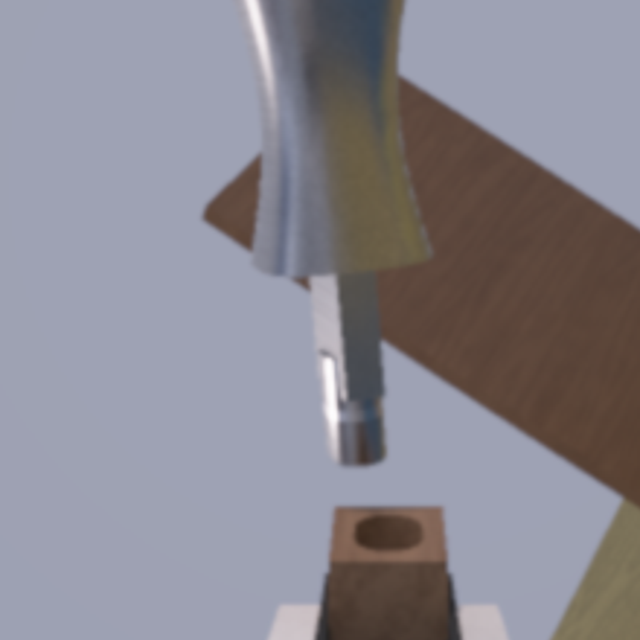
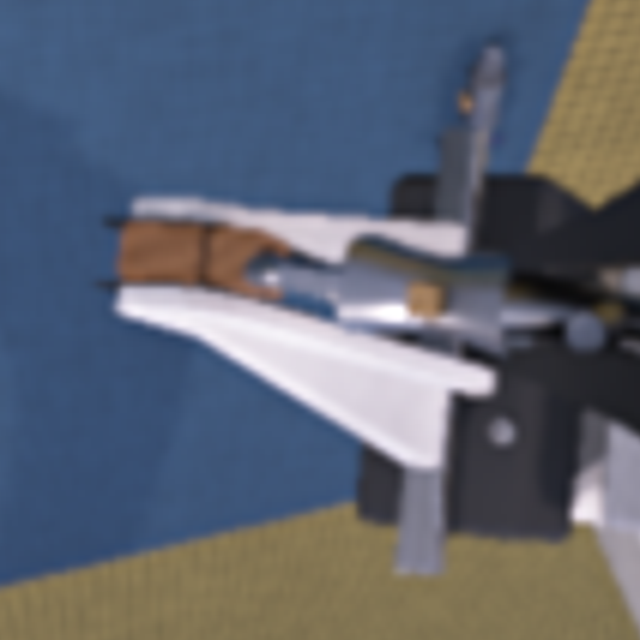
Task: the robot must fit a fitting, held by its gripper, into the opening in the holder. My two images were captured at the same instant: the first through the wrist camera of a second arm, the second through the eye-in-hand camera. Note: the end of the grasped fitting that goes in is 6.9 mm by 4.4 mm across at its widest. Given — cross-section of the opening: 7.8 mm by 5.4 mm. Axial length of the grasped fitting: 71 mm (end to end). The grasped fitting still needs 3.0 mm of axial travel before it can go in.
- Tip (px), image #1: [356, 456]
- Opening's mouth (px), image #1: [388, 532]
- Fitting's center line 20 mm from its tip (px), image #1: [337, 221]
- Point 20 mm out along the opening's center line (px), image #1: [388, 282]
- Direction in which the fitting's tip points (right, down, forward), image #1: [0.08, 0.99, 0.10]
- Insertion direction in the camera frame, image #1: [0.00, 0.99, 0.13]
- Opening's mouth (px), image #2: [269, 263]
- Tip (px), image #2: [256, 269]
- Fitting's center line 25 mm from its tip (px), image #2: [416, 289]
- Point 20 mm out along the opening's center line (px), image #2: [393, 269]
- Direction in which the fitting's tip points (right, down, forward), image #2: [-0.92, -0.13, 0.38]
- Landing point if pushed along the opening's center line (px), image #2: [237, 268]
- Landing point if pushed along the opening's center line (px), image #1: [357, 488]

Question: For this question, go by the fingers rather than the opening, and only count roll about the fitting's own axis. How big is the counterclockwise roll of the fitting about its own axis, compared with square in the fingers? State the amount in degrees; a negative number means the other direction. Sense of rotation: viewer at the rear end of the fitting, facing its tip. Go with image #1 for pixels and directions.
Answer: 7

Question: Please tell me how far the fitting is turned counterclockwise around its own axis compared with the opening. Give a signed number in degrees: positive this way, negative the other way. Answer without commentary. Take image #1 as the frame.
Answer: 17

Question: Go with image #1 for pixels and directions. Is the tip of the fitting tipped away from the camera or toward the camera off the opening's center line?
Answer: Toward

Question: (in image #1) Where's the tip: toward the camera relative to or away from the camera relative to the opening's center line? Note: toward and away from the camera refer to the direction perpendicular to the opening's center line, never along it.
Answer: Away

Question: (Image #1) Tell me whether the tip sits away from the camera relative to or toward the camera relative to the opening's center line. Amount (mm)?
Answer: 9.9 mm away

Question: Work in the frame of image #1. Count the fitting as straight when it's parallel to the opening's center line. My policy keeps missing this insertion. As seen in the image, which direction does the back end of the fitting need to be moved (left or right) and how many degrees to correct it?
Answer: Right, 4 degrees

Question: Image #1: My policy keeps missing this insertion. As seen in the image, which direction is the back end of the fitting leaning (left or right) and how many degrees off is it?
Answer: Left, 4 degrees

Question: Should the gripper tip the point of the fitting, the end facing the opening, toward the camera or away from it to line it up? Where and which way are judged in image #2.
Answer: Toward the camera

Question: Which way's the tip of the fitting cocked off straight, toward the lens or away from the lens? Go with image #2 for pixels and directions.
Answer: Away
